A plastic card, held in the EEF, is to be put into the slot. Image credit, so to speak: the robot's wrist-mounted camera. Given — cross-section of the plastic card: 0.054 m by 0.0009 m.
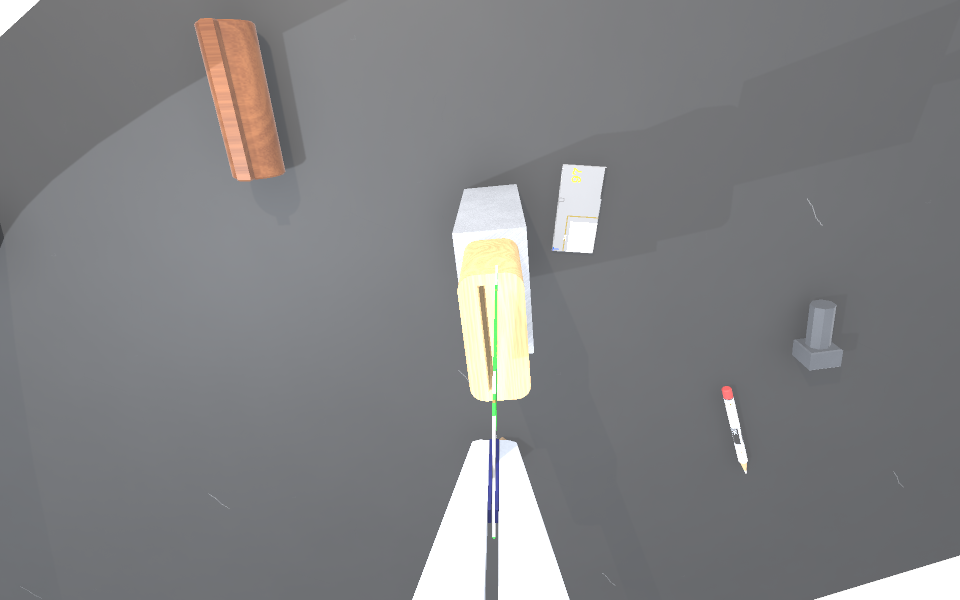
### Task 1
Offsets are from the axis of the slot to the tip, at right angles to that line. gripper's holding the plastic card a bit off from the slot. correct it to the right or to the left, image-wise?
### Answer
to the left
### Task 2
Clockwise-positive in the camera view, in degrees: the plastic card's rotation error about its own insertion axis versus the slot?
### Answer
5°
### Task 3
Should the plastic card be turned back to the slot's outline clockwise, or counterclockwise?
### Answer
counterclockwise
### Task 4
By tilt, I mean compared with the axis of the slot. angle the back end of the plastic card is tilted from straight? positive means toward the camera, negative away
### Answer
-2°
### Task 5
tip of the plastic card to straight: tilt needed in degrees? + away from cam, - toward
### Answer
+2°
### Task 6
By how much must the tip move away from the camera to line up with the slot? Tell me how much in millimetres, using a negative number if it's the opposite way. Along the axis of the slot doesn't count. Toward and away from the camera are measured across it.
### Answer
15.0
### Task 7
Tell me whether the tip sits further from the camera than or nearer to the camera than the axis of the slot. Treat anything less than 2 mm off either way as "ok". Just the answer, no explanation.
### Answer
Nearer
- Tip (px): (496, 321)
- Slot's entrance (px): (487, 341)
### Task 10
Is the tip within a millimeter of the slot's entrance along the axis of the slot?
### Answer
No
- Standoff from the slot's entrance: 9.3 mm
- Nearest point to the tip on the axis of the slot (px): (487, 351)
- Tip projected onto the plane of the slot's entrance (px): (496, 312)
